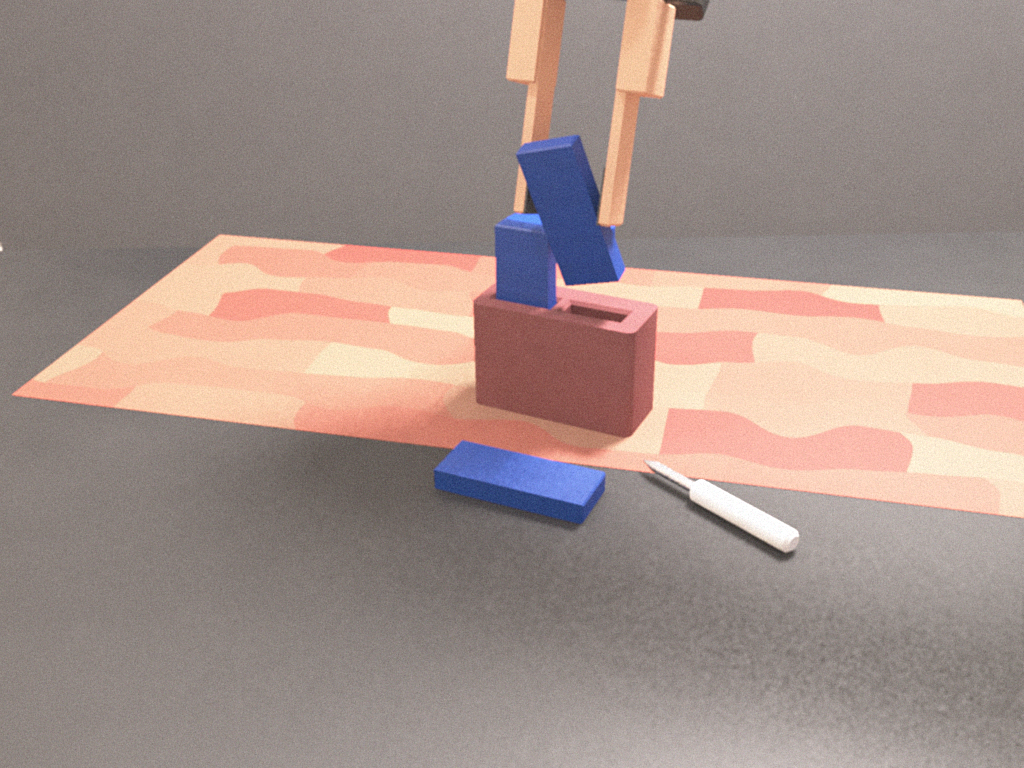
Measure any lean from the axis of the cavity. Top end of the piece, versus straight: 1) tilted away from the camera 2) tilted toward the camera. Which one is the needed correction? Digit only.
1
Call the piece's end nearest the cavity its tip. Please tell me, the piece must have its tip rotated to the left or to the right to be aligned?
To the left.
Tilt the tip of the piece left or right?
Left
